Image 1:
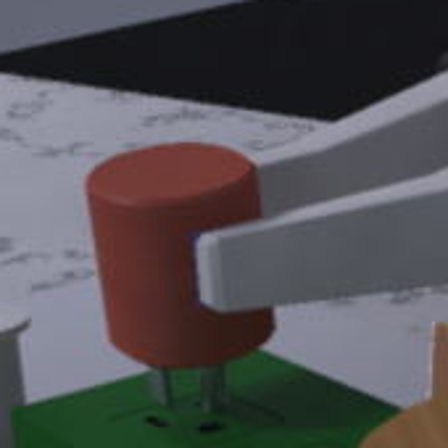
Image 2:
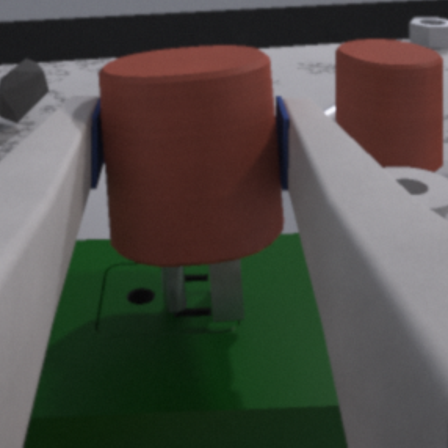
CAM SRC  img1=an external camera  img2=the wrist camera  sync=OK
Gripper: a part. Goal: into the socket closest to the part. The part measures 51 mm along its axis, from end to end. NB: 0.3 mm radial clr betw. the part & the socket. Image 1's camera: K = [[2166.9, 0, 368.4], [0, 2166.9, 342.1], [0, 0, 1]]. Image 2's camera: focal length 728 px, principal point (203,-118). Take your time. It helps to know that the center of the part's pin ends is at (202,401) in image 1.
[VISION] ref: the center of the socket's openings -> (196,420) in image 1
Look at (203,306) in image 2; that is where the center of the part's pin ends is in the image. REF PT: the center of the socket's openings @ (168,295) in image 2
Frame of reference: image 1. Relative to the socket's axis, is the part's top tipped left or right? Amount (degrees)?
left, 2°
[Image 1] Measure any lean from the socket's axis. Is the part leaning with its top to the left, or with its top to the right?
Top to the left
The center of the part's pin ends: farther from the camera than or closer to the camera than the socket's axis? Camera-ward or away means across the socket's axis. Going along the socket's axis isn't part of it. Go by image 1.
farther
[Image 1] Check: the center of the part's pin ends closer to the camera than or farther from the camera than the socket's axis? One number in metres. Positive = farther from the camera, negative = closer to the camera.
+0.0092
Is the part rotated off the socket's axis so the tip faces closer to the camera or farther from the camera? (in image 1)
farther
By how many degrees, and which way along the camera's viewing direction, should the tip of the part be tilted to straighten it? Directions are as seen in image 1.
6° toward the camera
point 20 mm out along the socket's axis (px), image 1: (187,326)
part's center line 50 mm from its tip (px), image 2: (184,63)
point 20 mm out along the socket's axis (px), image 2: (167,203)
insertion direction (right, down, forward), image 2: [0.01, 1.00, 0.02]
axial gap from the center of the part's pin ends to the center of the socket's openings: 0.0008 m
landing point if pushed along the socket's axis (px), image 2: (203,309)
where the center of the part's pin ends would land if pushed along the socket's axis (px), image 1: (202,404)
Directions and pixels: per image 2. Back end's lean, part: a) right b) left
b
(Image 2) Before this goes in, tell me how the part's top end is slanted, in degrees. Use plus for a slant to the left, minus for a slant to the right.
+4°
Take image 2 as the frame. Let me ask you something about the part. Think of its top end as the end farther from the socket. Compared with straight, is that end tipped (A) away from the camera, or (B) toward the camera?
A
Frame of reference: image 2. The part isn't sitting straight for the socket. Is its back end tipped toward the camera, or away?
Away
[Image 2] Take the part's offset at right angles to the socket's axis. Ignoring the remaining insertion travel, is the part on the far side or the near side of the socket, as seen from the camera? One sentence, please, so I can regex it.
It is on the near side.
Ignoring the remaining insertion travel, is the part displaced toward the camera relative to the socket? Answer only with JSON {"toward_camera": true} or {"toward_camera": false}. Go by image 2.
{"toward_camera": true}
